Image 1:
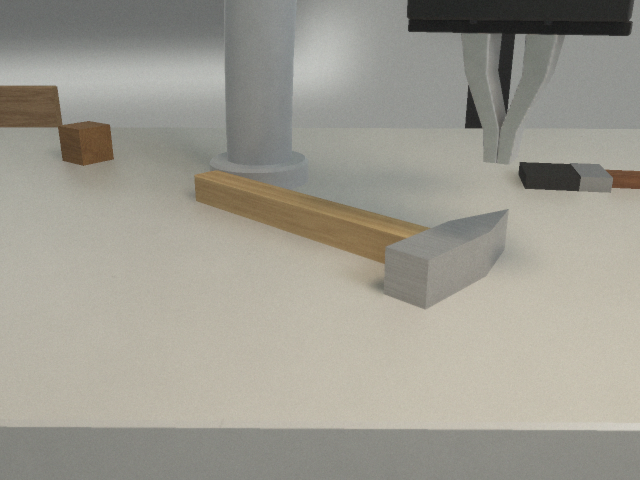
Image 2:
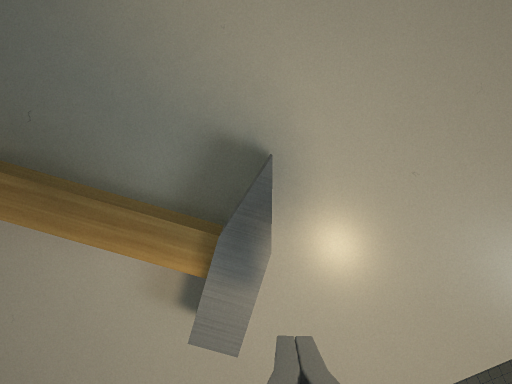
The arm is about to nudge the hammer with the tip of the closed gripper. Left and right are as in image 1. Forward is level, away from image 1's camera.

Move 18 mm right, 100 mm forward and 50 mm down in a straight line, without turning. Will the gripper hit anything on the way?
No.
